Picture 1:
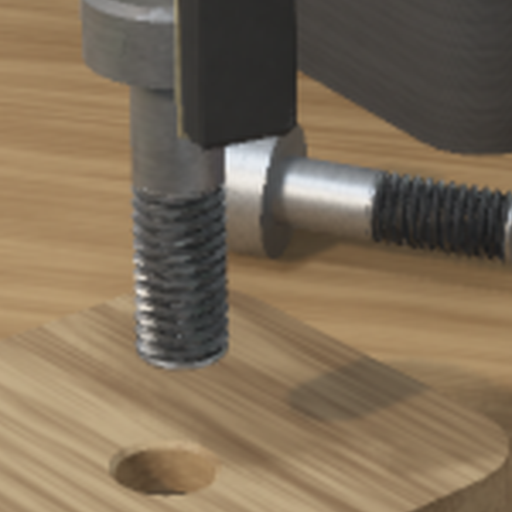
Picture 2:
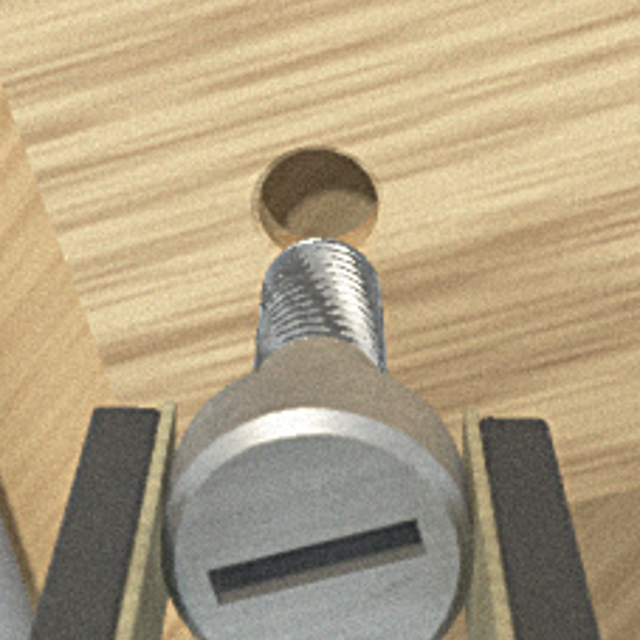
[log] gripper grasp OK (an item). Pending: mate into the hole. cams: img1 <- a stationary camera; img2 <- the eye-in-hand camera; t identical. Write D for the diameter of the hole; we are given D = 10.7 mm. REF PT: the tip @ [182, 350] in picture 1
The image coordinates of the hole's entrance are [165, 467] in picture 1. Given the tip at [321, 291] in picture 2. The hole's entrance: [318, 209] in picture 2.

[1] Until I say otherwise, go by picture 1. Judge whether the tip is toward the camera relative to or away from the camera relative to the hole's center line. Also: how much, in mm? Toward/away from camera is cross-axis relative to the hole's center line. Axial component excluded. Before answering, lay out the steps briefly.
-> Picture 1: tip at [182, 350], hole at [165, 467]
Picture 2: tip at [321, 291], hole at [318, 209]
Let g be the gap along the axis, d the offset away from picture 1's camera, and s the offset to the right in picture 1
s ≈ 1.6 mm
In picture 1 it looks 11.9 mm out along the axis: 0.88 g + 0.48 d = 11.9
In picture 2 it looks 0.6 mm across the axis (right is positive): 0.93 d - 0.37 s = 0.6
Solving: g = 12.8 mm, d = 1.3 mm
Answer: away, 1.3 mm
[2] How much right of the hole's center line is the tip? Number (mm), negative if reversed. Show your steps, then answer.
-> Tip at [182, 350], hole at [165, 467]
Gap along the axis ≈ 12.9 mm
Pushed straight in, it lands at [180, 461]
Its miss has a component of 15.3 px right
Scale that way ≈ 9.52 px/mm
Offset = 15.3 / 9.52 = 1.6 mm
Answer: +1.6
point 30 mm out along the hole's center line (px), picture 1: [169, 204]
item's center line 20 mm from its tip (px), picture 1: [178, 173]
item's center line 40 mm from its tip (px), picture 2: [316, 550]
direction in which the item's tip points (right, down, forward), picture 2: [0.05, -0.27, 0.96]
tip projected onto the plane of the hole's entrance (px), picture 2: [323, 230]
